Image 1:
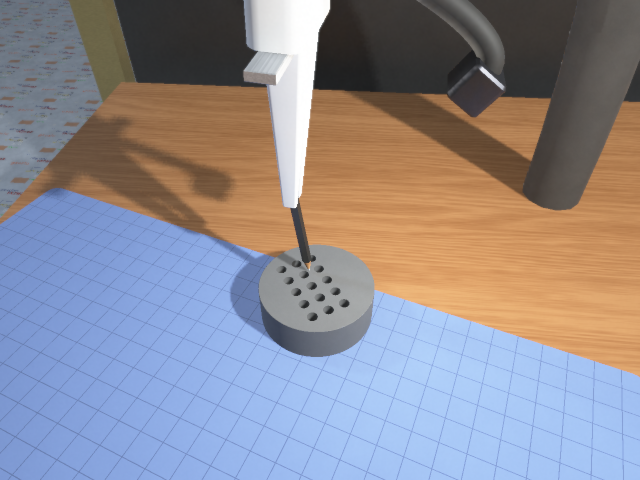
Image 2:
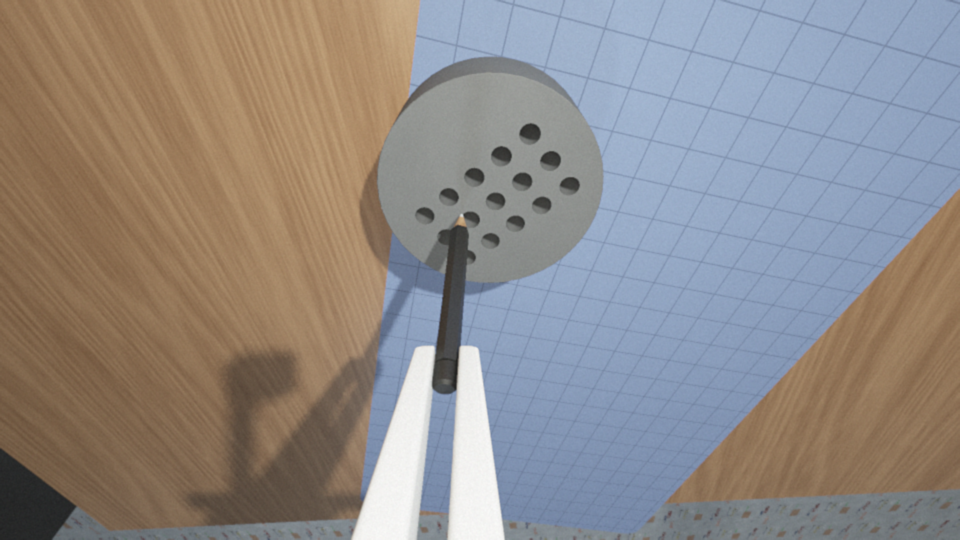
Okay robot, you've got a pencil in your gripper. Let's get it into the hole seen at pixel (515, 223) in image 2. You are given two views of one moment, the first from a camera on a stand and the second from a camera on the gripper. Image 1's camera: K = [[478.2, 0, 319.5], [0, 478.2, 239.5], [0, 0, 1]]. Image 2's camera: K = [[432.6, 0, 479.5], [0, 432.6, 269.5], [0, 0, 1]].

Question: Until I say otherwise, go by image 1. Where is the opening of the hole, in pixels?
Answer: x=296, y=292

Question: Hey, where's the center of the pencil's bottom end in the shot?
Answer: x=309, y=270

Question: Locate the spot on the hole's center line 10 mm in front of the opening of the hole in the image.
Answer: x=295, y=283

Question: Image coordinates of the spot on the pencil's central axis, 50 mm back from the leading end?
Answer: x=299, y=224

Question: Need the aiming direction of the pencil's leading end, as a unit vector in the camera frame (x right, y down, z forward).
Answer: [0.14, 0.76, 0.64]

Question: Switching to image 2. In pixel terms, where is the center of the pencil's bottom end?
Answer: x=461, y=214

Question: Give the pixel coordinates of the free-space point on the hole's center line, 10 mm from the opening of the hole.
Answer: x=516, y=235

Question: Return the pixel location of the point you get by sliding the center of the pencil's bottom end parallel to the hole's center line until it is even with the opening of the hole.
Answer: x=461, y=212

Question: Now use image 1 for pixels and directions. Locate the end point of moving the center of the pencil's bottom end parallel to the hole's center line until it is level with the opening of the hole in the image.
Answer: x=309, y=272

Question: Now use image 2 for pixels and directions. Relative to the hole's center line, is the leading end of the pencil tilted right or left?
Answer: Right

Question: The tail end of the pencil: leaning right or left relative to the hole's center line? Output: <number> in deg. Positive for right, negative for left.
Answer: -2

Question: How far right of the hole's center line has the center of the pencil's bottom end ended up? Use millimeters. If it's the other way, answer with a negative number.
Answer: -23.8

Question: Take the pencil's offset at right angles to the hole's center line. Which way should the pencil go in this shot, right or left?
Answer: It should go right.

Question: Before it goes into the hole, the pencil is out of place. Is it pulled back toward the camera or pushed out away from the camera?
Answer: Pulled back

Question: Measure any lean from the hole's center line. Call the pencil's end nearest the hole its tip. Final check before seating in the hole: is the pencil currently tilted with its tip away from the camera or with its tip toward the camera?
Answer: It is tilted with its tip 9° toward the camera.

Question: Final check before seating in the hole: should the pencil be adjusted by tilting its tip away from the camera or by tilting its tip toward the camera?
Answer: It should be adjusted by tilting its tip 9° away from the camera.

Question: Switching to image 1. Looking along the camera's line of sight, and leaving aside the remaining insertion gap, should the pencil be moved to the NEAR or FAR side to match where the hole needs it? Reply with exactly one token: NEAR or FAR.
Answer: NEAR

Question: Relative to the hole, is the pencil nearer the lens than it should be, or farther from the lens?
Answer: Farther

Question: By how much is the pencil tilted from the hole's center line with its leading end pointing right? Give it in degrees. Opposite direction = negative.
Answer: 8

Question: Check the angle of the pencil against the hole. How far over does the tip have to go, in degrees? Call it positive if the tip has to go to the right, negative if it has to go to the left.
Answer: -8°
